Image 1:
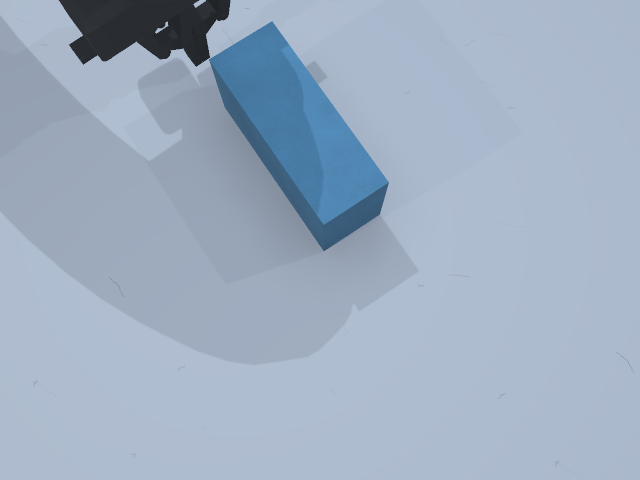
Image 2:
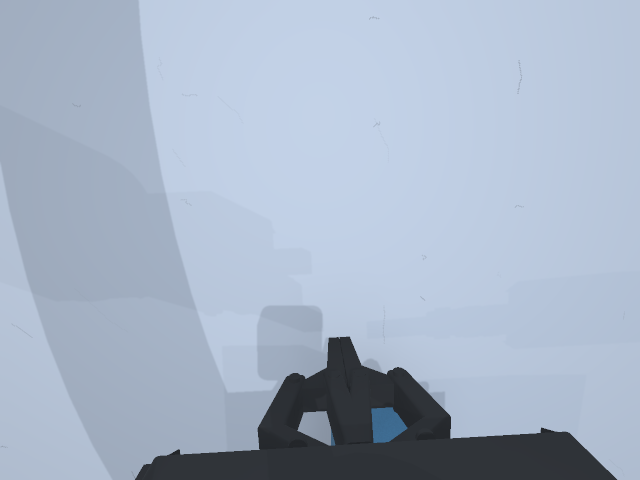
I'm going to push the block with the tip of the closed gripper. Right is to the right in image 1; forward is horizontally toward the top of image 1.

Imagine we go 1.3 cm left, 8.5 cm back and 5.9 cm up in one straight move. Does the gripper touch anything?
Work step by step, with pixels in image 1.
Path of the gripper's tip: (198, 56) to (148, 155)
Height above the table: 1.5 cm to 7.4 cm
Nothing is in the way.
Answer: No.
